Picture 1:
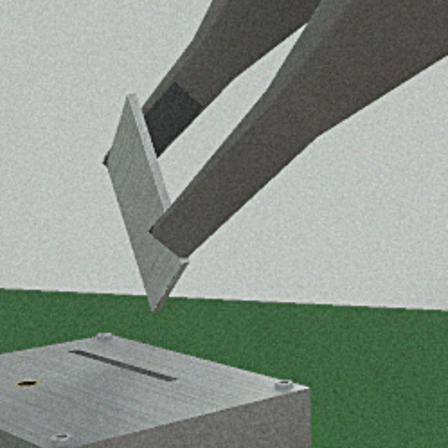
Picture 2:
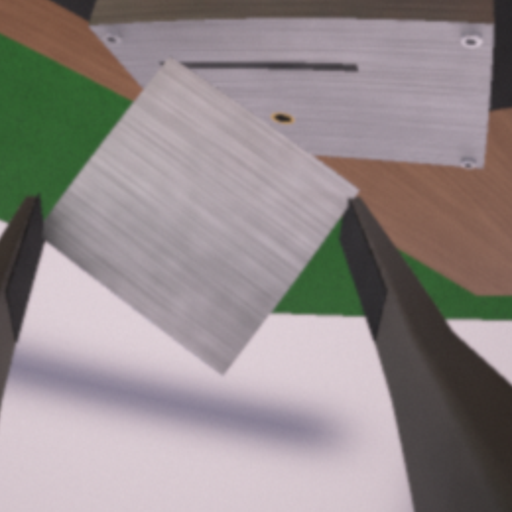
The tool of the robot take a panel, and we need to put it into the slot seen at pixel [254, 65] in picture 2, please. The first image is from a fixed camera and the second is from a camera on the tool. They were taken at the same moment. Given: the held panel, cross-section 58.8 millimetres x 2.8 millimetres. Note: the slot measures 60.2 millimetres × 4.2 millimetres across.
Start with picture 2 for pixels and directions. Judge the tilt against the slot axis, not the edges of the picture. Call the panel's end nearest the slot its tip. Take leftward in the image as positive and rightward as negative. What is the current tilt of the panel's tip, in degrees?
-25°
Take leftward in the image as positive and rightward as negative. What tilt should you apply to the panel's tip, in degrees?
25°
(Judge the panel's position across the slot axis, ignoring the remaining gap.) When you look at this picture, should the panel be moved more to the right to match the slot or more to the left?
left
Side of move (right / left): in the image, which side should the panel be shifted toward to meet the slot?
Left
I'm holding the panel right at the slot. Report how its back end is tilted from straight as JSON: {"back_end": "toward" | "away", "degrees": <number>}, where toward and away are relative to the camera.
{"back_end": "away", "degrees": 10}
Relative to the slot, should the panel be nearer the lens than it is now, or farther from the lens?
Farther
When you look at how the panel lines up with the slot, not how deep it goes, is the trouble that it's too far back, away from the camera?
No
